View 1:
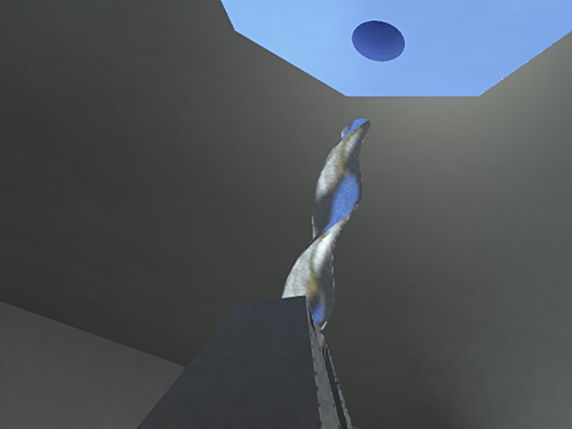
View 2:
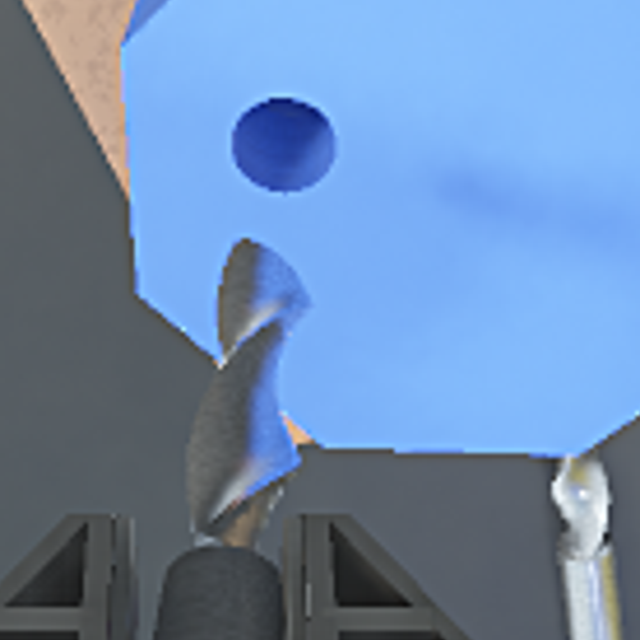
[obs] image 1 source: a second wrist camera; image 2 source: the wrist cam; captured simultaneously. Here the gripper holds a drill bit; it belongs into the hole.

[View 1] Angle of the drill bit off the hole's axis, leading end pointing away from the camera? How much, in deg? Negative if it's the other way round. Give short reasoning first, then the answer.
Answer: Leading end at (355, 129)
30 mm back along its center line: (324, 239)
If it were straight, that would be at (324, 238)
The difference has a component of 0.8 px away from the camera
At about 2.11 px/mm, that's 0.8 / 2.11 = 0.4 mm
Its rear end leans asin(0.4 / 30) = 1° that way, so its leading end points towards the camera
So: -1
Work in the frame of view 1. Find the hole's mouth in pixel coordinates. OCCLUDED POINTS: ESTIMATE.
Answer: (378, 41)
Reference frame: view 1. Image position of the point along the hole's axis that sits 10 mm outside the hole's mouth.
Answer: (369, 69)
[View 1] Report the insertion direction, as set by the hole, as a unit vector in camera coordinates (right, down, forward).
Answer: [0.28, -0.84, 0.47]
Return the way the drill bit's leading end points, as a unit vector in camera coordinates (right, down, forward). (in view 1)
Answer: [0.27, -0.85, 0.46]
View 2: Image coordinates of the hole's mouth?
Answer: (283, 146)
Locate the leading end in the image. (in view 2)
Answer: (269, 270)
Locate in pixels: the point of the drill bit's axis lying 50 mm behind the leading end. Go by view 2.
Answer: (226, 580)
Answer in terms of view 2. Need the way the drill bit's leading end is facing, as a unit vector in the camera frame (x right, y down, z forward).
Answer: [0.11, -0.54, 0.84]
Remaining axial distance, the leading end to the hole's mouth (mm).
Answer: 29.3 mm
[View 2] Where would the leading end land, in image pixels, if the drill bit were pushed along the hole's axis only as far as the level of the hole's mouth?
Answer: (282, 151)
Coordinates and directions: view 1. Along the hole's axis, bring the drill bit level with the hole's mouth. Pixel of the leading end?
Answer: (380, 42)
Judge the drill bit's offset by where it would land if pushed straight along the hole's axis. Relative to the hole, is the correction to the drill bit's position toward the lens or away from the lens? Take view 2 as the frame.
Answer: Toward the lens
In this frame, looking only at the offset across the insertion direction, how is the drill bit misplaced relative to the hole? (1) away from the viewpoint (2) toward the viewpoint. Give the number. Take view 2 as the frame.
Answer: 1
